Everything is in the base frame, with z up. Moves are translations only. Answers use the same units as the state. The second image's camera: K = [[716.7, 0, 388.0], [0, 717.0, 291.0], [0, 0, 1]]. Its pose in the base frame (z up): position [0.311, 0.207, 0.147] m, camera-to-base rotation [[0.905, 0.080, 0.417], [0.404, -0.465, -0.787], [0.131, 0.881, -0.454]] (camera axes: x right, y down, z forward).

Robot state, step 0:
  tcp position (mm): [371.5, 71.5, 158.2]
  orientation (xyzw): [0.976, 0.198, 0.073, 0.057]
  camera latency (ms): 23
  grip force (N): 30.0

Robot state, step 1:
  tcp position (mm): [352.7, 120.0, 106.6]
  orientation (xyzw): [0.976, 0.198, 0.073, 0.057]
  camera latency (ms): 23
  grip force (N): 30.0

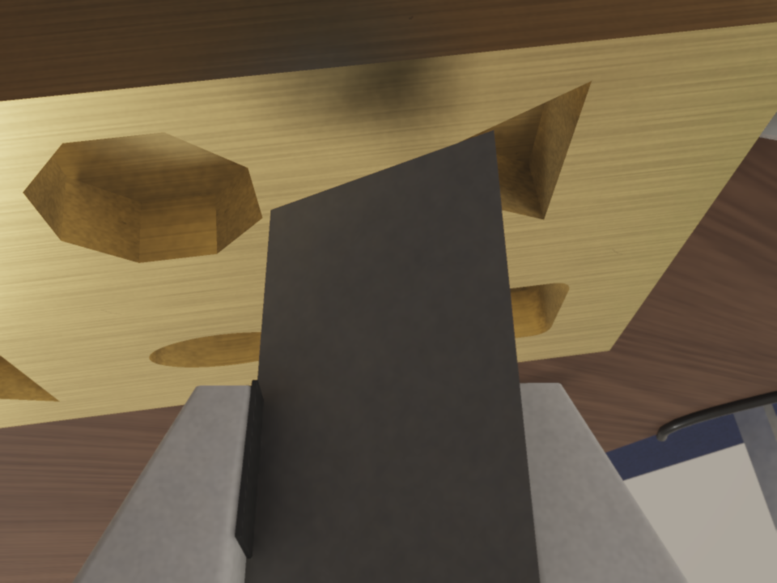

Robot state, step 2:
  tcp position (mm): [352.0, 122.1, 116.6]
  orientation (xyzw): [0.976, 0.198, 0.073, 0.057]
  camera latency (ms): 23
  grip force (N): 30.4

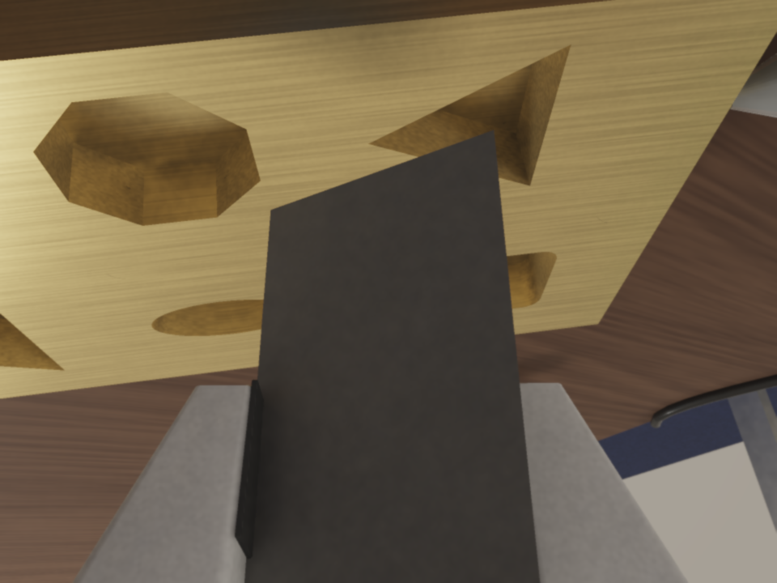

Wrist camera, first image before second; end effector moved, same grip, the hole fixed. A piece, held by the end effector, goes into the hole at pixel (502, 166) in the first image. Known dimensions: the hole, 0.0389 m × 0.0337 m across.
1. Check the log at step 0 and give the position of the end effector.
[371.5, 71.5, 158.2]

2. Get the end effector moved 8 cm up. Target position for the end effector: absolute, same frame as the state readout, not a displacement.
[352.0, 122.1, 196.6]
